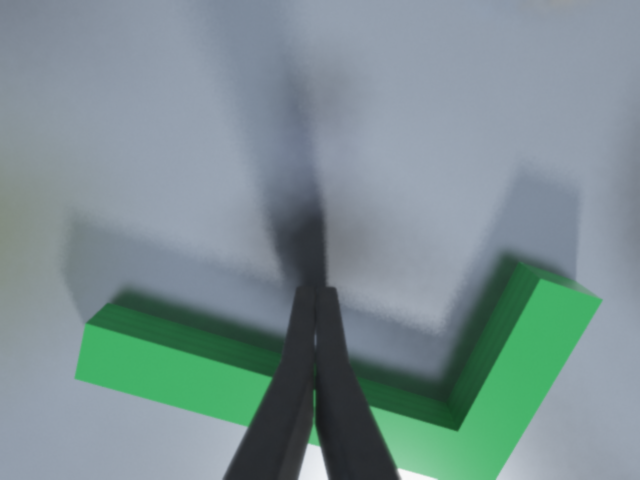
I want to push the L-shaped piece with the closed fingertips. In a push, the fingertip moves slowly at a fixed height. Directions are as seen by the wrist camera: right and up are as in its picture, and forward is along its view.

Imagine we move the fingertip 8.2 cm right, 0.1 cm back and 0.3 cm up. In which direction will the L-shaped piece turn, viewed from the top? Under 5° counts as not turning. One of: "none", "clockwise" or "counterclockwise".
clockwise

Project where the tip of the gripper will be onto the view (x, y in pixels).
(600, 307)
